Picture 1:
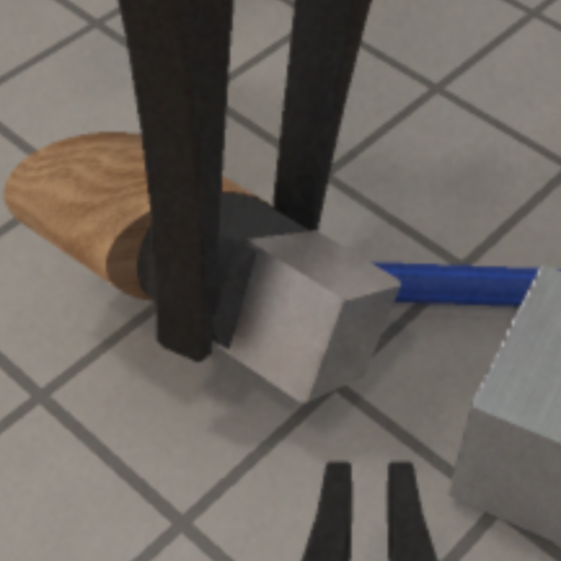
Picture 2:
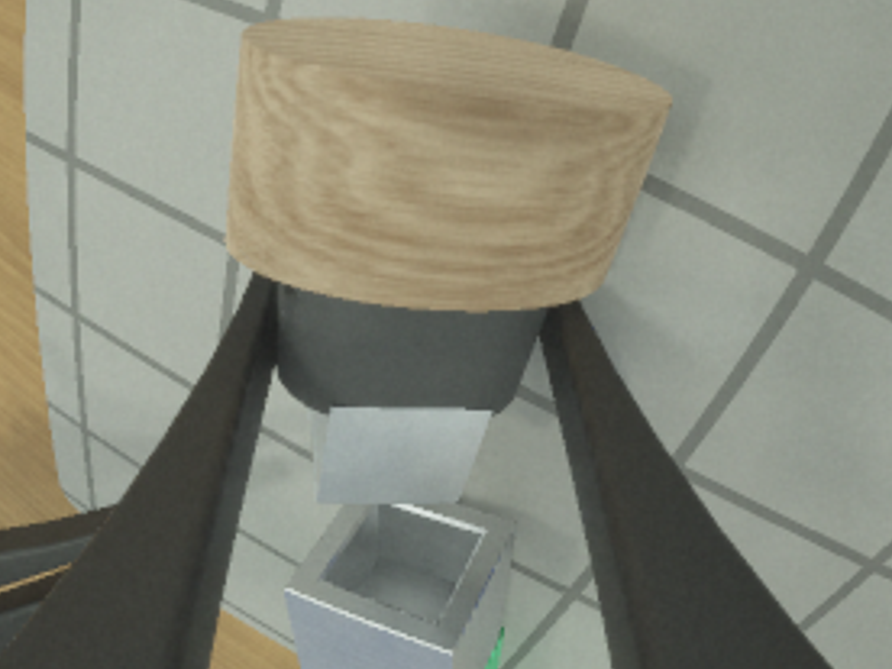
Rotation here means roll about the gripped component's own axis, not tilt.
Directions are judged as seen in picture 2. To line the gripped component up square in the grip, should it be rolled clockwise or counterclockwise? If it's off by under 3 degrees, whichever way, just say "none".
clockwise
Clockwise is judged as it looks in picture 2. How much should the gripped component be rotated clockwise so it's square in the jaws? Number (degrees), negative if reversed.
8.7
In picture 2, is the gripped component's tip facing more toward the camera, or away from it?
away
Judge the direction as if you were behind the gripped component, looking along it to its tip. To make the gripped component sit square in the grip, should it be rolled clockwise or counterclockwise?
clockwise
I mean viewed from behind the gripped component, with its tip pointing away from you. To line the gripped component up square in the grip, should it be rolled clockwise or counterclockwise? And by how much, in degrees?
clockwise, 8.7 degrees
